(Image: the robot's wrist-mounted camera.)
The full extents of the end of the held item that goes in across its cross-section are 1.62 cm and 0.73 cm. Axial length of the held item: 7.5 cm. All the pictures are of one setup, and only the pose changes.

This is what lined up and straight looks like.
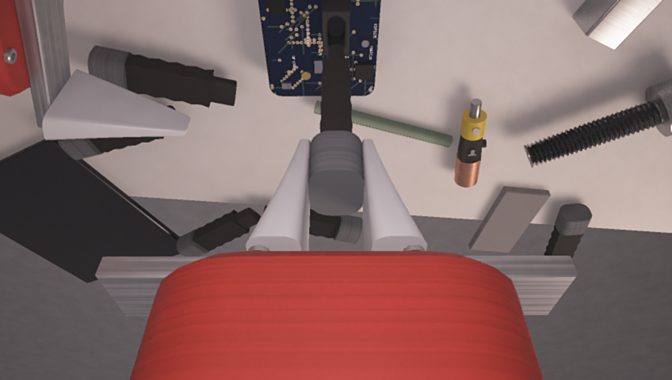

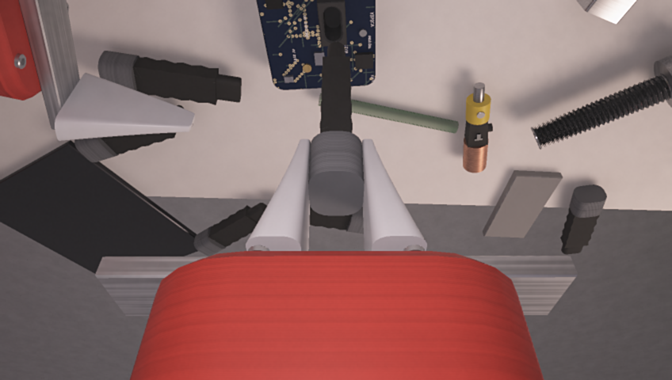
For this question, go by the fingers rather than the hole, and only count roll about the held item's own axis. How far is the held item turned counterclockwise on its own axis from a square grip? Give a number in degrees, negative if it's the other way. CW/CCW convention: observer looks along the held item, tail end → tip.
0.0
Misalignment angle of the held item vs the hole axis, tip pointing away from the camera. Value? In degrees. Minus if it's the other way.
-0.9
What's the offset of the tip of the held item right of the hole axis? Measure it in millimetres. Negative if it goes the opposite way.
1.8
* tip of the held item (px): (336, 58)
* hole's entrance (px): (332, 25)
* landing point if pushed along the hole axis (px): (336, 24)
